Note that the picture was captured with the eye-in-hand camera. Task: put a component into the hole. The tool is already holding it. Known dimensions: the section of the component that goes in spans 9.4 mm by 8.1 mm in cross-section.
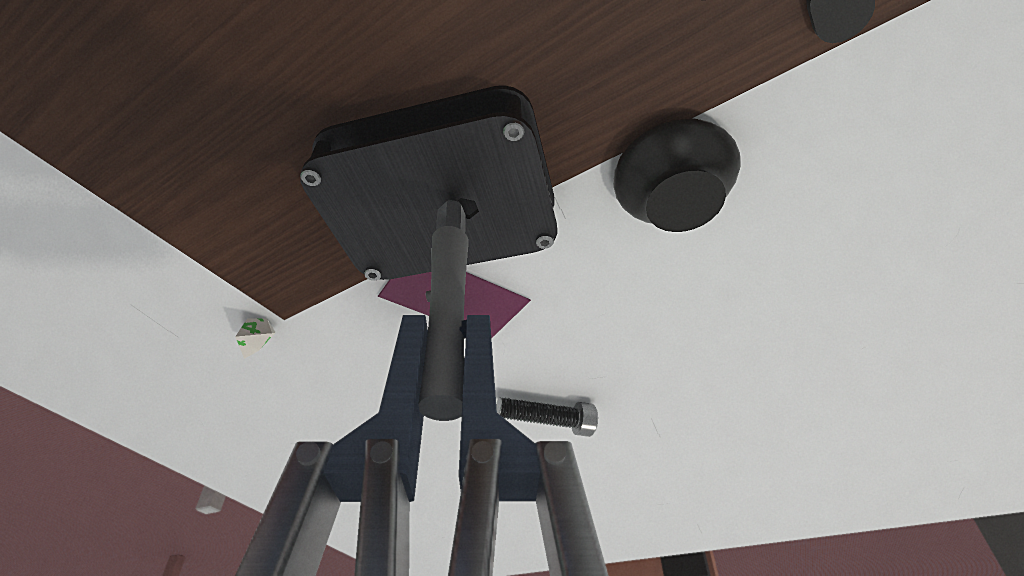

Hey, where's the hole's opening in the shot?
[465, 208]
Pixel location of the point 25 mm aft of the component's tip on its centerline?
[449, 260]
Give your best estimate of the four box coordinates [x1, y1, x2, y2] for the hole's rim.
[451, 198, 478, 218]
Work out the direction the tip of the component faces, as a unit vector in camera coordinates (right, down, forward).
[-0.04, -0.74, 0.67]
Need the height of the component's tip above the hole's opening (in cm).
0.28
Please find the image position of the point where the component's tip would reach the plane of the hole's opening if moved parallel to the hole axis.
[452, 201]
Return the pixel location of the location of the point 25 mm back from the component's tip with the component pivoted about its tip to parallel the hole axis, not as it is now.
[446, 260]
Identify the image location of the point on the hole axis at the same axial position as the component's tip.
[464, 214]
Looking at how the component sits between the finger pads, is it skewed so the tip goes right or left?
left
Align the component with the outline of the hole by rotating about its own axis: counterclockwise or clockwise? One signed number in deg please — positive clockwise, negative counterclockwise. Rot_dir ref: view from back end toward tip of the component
-0.4
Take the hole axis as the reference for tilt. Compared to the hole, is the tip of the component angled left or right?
Left.
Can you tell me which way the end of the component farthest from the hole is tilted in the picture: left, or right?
Right
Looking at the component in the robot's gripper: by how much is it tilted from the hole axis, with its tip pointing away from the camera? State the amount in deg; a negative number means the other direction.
-0.2
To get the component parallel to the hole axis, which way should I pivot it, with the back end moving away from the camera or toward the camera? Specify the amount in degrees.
0.2° toward
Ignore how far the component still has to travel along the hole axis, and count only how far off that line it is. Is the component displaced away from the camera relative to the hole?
No
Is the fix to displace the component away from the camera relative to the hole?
Yes
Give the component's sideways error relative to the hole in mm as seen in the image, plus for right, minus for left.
-4.5 mm
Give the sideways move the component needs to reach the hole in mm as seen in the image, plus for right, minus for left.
+4.5 mm
